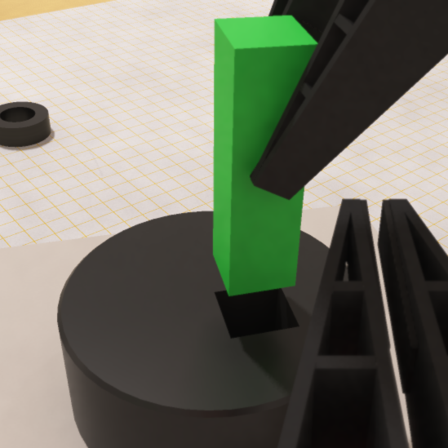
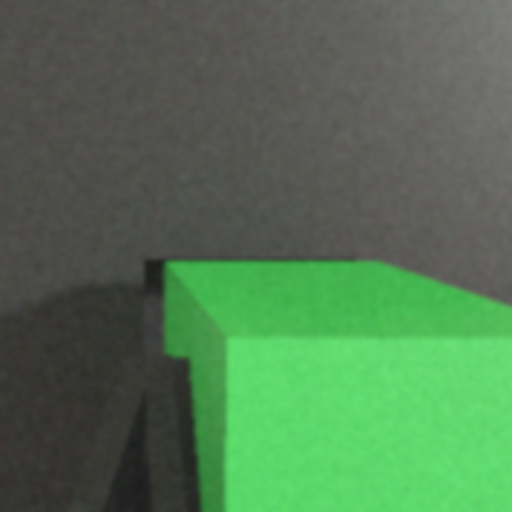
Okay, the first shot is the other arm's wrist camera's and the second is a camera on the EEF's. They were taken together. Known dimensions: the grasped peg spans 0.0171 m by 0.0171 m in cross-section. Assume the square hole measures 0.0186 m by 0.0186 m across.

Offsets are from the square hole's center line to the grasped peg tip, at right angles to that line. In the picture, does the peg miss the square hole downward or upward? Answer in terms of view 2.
It misses upward in the picture.
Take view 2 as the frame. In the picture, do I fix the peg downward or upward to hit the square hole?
Fix it downward in the picture.
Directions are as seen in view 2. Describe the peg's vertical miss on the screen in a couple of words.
Too far up
